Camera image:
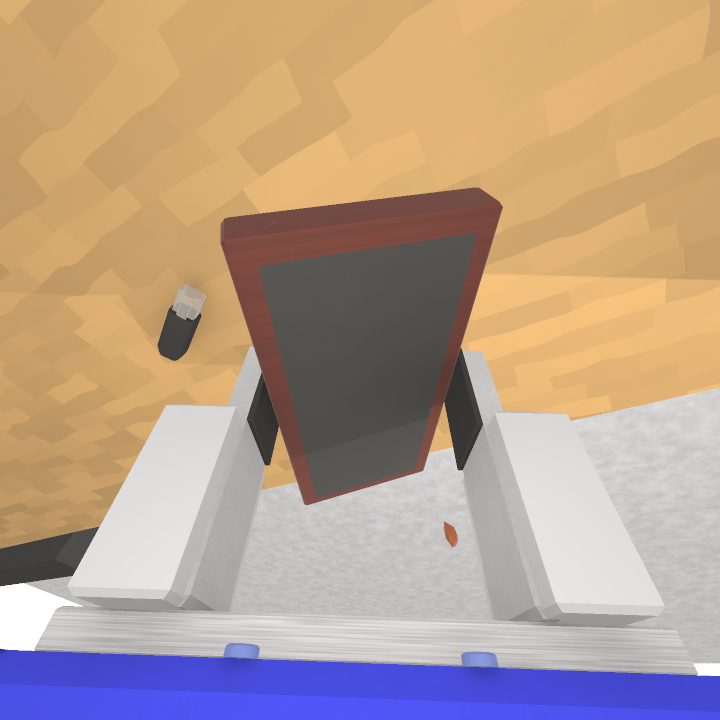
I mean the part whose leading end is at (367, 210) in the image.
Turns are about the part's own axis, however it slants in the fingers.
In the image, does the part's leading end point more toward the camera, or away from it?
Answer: Toward
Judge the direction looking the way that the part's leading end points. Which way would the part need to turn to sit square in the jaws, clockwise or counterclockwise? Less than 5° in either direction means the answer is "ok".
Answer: Counterclockwise
